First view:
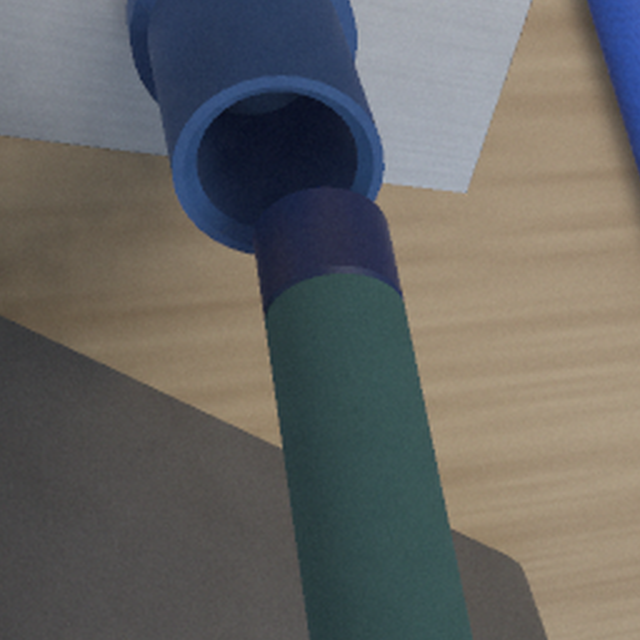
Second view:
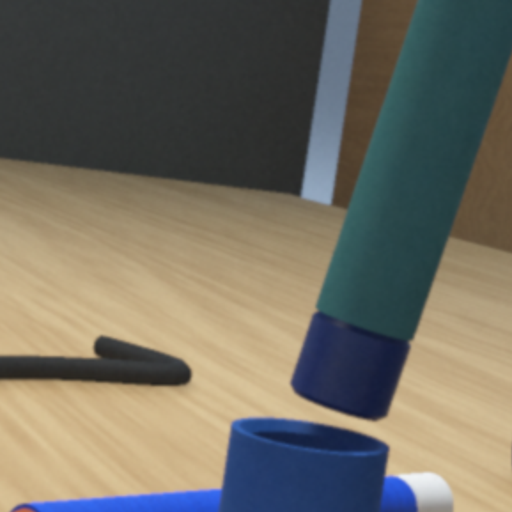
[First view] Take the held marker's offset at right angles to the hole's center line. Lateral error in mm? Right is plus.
3 mm
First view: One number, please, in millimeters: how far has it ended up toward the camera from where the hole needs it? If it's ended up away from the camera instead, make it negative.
-6 mm
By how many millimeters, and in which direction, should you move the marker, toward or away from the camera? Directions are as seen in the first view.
6 mm toward the camera
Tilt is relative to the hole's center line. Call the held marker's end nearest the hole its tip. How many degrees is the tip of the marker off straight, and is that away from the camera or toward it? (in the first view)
9°, toward the camera
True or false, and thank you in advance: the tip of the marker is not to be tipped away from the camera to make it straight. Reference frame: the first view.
False
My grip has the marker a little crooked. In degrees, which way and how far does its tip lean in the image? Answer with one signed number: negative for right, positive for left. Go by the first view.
-5°
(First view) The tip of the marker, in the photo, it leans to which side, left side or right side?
right
